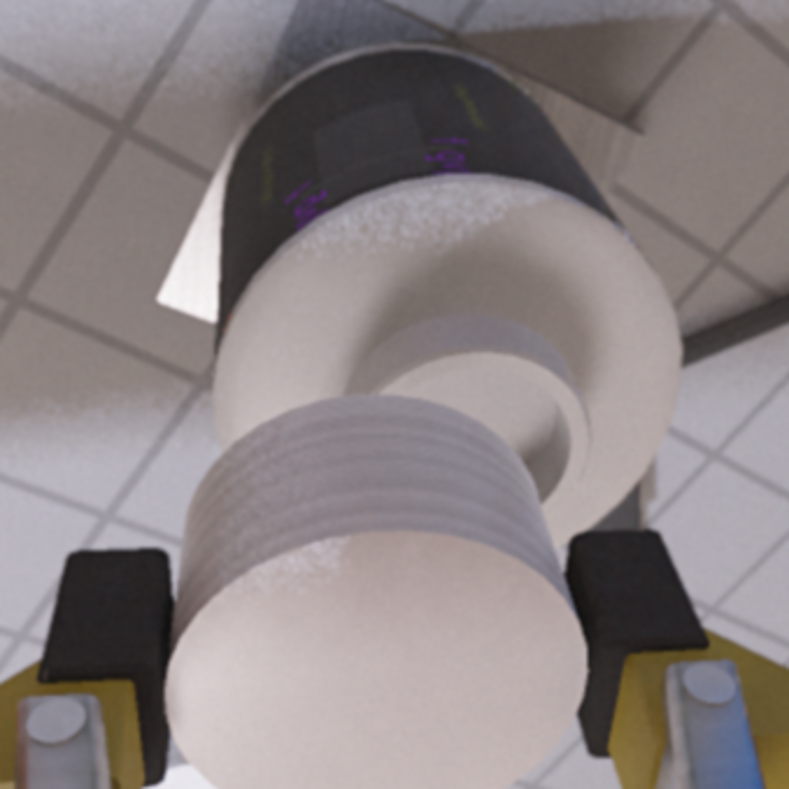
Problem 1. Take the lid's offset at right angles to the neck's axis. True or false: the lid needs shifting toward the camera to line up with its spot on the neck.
False
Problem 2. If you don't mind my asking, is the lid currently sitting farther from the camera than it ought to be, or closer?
closer
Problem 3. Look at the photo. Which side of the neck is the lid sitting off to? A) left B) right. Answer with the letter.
A
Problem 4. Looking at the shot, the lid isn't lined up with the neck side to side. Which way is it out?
Left
